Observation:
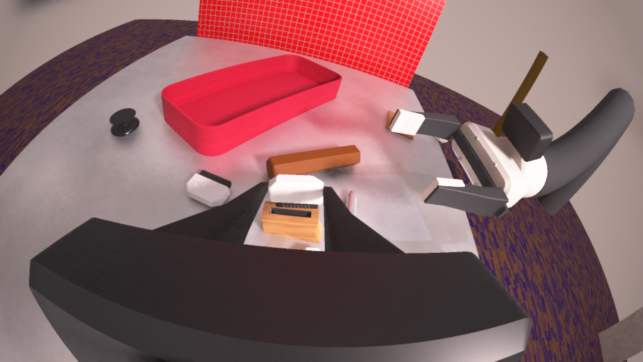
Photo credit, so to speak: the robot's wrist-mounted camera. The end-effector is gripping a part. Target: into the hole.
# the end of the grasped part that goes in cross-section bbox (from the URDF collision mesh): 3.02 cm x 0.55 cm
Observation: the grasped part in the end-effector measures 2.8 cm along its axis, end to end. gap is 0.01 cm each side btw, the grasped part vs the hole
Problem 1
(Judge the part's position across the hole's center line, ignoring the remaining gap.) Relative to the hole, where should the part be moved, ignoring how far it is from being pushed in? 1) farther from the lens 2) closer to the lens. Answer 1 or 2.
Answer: 2

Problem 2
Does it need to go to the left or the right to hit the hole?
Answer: left

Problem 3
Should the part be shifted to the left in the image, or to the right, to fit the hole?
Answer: It should be shifted to the left.

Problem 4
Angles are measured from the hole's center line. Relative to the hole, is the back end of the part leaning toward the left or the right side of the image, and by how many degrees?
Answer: Toward the left side, 3 degrees
